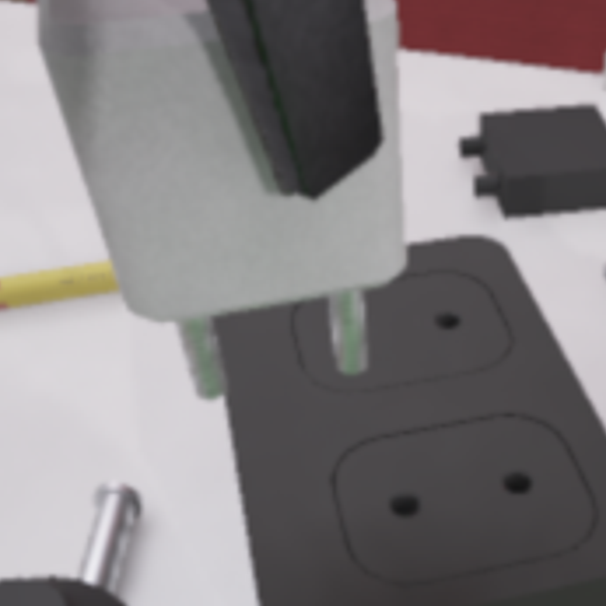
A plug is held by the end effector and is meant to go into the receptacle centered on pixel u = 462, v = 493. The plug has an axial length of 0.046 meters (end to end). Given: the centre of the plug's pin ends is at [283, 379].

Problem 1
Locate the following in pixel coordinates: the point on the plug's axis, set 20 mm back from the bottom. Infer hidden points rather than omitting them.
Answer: [258, 241]

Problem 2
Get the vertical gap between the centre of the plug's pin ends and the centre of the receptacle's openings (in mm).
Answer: 27.4

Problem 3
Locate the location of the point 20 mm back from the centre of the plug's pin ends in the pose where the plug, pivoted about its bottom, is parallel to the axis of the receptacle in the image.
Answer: [257, 244]

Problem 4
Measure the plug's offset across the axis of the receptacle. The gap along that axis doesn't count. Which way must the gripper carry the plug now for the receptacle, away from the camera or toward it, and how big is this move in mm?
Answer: Away from the camera, 1.9 mm.

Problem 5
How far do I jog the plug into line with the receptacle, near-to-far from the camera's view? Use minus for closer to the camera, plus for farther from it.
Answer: +1.9 mm

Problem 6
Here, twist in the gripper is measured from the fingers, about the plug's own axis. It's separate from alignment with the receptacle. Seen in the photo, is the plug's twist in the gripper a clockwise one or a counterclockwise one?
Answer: It's a clockwise twist.

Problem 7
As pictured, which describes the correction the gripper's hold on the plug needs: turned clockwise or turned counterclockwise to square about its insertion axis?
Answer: It needs to be turned counterclockwise.

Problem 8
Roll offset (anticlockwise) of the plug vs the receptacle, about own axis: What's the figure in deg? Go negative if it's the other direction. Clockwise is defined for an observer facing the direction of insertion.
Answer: 2

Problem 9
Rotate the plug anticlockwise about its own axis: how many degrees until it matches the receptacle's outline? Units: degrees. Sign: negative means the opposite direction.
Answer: -2

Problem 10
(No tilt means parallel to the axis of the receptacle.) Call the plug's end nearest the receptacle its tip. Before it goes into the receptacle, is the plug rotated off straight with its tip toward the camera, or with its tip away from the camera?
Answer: It's rotated with its tip toward the camera.

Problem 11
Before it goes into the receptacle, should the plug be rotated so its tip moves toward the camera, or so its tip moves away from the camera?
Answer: It should be rotated so its tip moves away from the camera.

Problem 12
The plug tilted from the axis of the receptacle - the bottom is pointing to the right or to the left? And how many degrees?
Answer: 0 degrees
